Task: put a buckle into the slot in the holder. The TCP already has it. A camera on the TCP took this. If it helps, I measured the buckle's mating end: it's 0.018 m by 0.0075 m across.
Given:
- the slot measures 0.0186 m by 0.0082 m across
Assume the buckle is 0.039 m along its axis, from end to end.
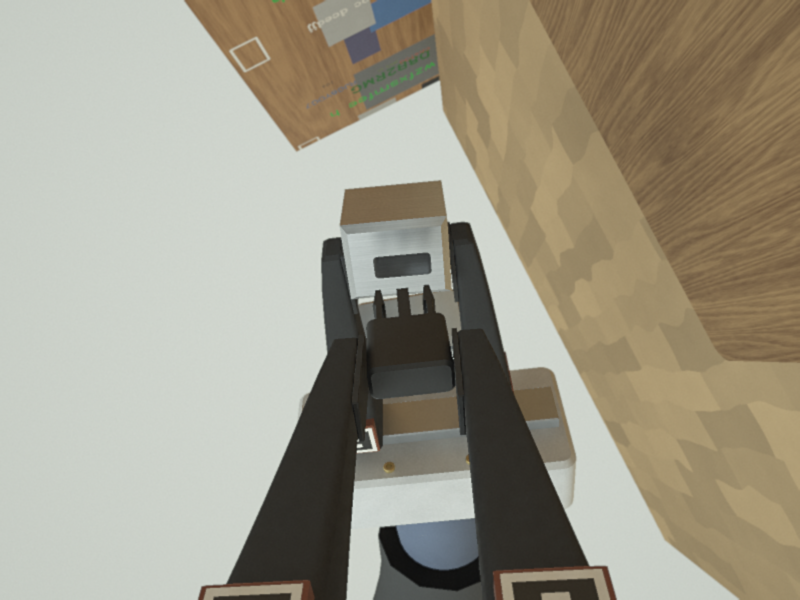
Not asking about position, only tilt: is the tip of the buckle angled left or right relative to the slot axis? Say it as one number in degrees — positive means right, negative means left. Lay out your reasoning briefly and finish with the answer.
Tip at [403, 297]
30 mm back along its center line: [409, 359]
If it were straight, that would be at [404, 359]
The difference has a component of 4.8 px right
At about 3.82 px/mm, that's 4.8 / 3.82 = 1.3 mm
Its back end leans asin(1.3 / 30) = 2° that way, so its tip points left
So: -2
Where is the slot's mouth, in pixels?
[402, 265]
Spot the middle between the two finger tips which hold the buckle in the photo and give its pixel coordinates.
[409, 349]
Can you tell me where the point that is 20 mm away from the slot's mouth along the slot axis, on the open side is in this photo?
[403, 299]
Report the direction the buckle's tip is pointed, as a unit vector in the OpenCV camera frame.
[-0.05, -0.54, 0.84]
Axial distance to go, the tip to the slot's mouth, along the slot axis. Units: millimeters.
19.2 mm
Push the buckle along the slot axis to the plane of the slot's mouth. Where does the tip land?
[402, 265]
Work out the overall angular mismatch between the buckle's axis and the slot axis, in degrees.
2°
